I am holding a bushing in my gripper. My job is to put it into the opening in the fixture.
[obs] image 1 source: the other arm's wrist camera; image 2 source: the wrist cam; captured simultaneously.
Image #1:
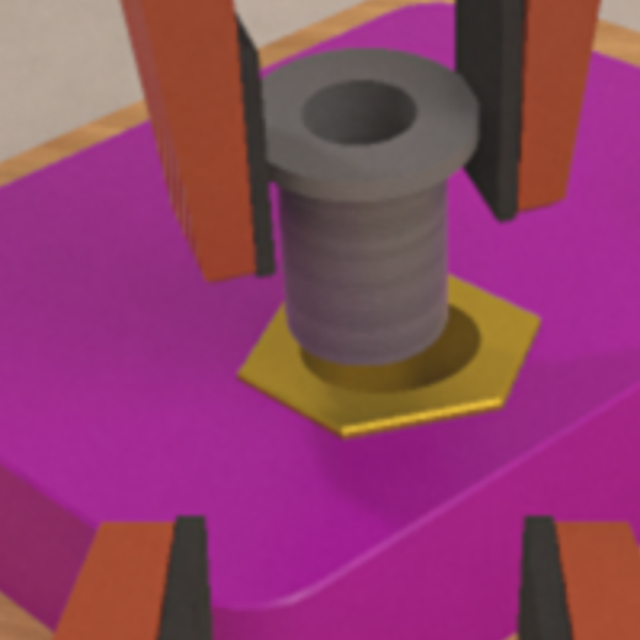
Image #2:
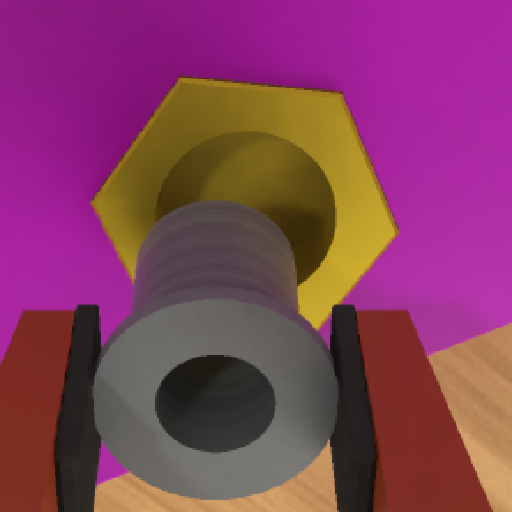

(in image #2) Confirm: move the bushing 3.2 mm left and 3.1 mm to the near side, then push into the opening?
No. That move goes the wrong way. Tilt the bushing's tail end 8° to the near side, pivoting on its leading end. Move the bushing 3.2 mm right and 3.1 mm to the near side. Then slide it straight in.
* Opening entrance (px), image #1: (390, 342)
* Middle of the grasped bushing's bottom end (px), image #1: (366, 313)
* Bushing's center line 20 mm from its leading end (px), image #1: (360, 136)
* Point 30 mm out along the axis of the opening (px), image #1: (368, 59)
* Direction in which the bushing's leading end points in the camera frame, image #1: [0.03, 0.66, 0.75]
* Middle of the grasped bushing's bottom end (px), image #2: (215, 271)
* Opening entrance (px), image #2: (245, 219)
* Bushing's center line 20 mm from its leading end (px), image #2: (215, 388)
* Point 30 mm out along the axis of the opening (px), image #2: (252, 348)
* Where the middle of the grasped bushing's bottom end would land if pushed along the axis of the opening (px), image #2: (215, 248)
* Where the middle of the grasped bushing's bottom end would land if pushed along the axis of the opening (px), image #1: (371, 365)

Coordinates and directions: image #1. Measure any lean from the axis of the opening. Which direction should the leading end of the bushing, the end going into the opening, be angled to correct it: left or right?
right
